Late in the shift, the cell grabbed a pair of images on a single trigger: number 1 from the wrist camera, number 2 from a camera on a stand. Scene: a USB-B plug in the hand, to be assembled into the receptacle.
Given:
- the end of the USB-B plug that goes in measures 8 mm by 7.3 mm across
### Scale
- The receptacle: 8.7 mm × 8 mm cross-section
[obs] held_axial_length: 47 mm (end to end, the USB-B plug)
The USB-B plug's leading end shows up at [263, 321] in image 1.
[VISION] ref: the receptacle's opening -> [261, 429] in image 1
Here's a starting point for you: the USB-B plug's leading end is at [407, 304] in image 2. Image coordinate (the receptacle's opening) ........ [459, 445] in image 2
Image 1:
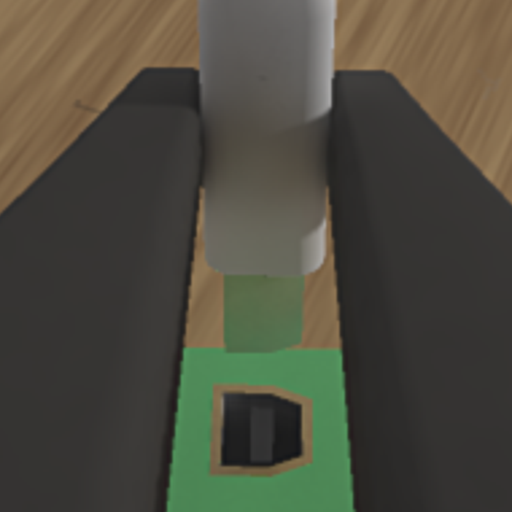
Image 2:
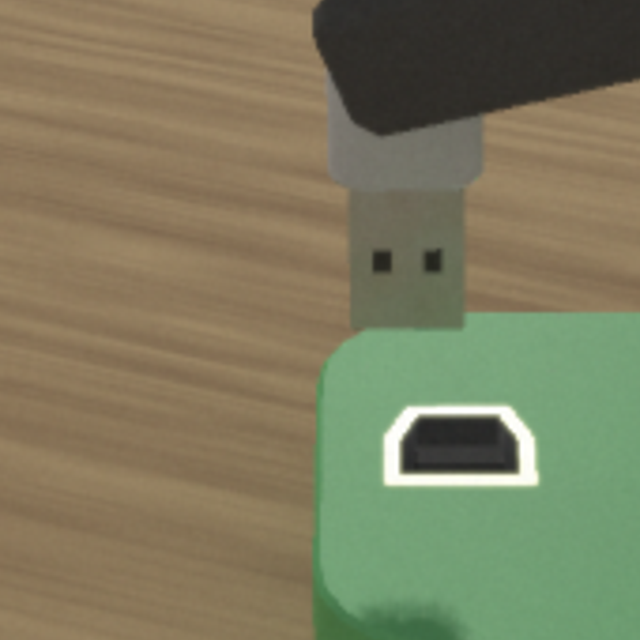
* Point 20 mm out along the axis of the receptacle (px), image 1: [263, 296]
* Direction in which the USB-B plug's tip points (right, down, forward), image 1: [0.00, 0.78, 0.62]
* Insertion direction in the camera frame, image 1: [0.00, 0.78, 0.63]
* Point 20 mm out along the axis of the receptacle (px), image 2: [463, 204]
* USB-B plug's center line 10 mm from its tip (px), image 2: [406, 180]
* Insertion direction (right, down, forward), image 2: [0.00, 0.83, 0.55]
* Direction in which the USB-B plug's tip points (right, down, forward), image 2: [0.02, 0.83, 0.56]
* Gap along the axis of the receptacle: 12 mm
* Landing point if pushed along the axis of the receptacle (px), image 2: [406, 445]
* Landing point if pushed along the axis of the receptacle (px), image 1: [262, 397]

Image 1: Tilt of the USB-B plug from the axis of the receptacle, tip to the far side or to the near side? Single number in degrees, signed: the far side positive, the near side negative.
-1

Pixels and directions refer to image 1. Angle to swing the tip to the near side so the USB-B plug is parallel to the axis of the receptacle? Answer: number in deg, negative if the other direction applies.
-1

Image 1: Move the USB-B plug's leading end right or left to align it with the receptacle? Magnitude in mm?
0 mm

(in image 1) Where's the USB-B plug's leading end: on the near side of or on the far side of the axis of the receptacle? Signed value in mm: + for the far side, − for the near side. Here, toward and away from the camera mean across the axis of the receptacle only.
+4

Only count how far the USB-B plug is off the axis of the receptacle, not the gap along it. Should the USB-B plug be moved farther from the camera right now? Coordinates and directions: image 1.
No
